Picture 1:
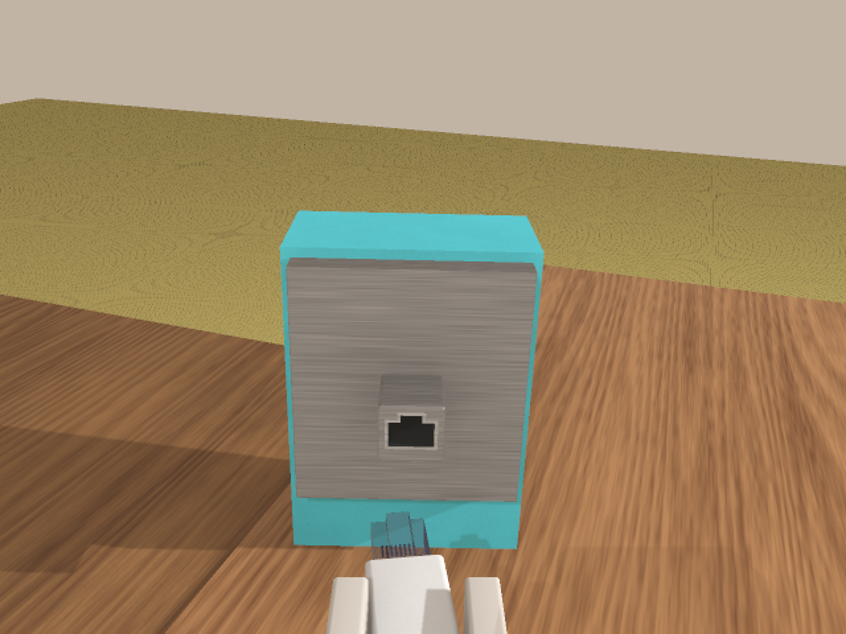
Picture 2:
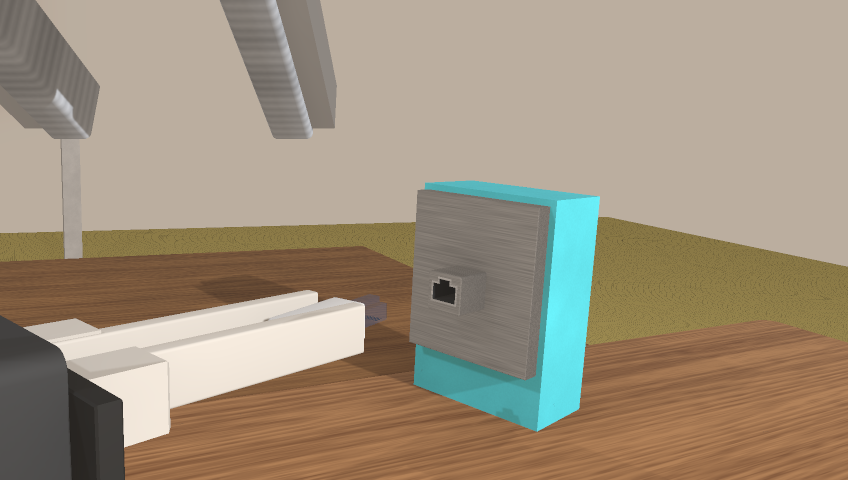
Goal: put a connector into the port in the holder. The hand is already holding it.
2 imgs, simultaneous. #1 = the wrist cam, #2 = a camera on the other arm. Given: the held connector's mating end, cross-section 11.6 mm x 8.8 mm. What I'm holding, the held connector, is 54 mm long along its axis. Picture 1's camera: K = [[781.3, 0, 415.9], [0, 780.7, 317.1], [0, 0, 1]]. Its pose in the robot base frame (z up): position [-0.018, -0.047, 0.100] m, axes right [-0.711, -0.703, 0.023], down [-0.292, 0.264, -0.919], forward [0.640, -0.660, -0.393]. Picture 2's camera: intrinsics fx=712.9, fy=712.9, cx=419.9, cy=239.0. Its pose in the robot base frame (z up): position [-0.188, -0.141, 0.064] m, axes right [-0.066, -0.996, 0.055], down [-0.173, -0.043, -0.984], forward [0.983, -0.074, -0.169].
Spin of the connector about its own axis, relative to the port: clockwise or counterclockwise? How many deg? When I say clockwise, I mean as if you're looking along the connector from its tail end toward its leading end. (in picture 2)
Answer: Counterclockwise, 1 degree

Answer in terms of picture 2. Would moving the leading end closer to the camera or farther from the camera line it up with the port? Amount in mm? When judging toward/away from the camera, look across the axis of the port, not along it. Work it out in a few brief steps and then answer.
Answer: Picture 2: leading end at (374,308), port at (443,293)
Picture 1: leading end at (397,531), port at (411,434)
Let g be the gap along the axis, d the offset away from picture 2's camera, and s the offset downward in picture 2
s ≈ -0.3 mm
In picture 2 it looks 27.5 mm out along the axis: 0.65 g + 0.76 d = 27.5
In picture 1 it looks -2.8 mm across the axis (right is positive): -0.93 d + 0.36 s = -2.8
Solving: g = 38.9 mm, d = 2.9 mm
=> Closer, 2.9 mm
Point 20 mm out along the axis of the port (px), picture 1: (410,479)
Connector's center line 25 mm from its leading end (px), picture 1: (409,620)
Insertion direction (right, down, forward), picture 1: [0.00, -0.39, 0.92]
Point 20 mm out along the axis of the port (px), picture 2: (412,300)
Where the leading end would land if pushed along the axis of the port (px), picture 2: (438,293)
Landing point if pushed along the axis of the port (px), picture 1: (400,437)
